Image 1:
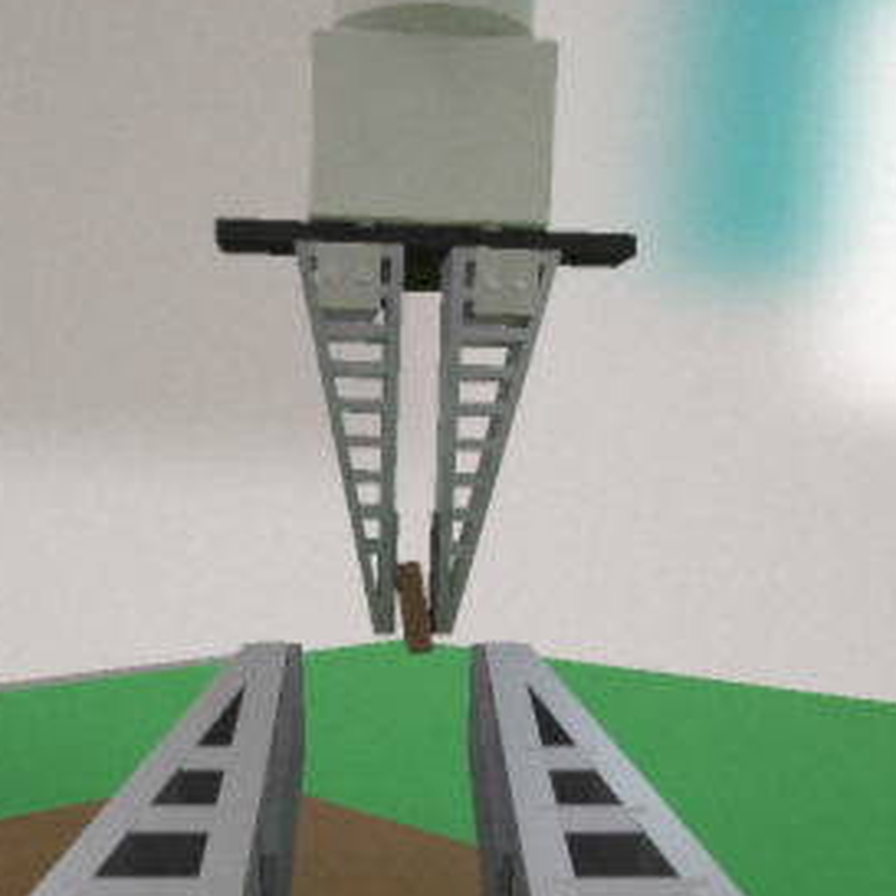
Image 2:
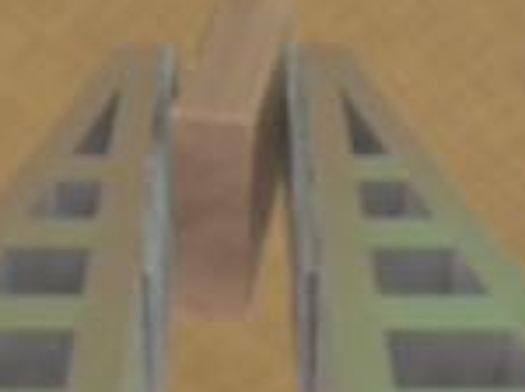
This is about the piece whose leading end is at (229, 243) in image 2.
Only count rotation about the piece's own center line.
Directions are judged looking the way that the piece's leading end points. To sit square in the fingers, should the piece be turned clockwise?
no
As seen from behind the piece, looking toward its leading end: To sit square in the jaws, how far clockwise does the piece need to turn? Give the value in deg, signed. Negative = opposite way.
-10.2
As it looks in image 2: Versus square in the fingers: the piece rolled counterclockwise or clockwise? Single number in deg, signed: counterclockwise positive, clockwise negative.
-10.2
